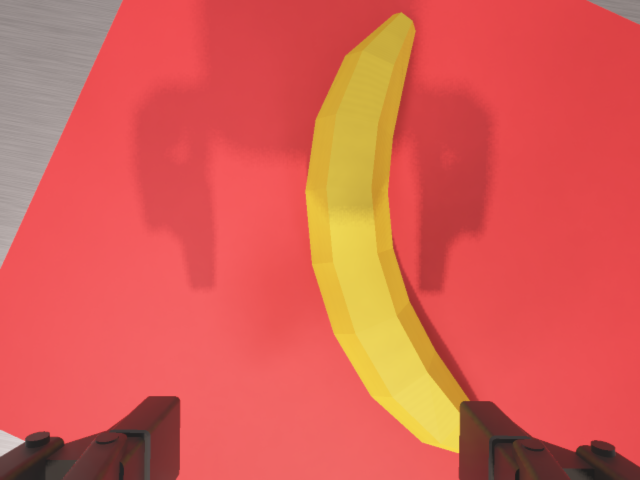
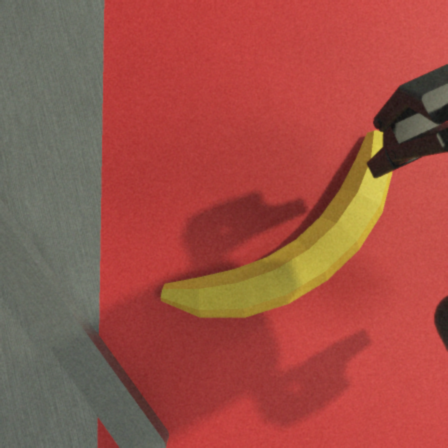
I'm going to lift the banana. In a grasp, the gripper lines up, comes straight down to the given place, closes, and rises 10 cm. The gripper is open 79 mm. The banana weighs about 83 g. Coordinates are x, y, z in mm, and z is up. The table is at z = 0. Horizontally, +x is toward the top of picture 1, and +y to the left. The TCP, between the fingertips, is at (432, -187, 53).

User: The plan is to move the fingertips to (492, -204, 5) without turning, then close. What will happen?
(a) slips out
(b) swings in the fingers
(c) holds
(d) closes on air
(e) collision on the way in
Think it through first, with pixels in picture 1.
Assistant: Open fingertips: (261, 228) and (461, 230)
Their height above the table: 5 mm
Way in: clear.
The fingers overlap it by 22 mm from their tips.
Width at the pads: 32 mm
Once gripped, the pads press on it head-on.
Weight: about 83 g
Center of mass: (376, 251), 10 mm horizontally from the middle of where it's gripped
The pads can hold that.
Answer: c
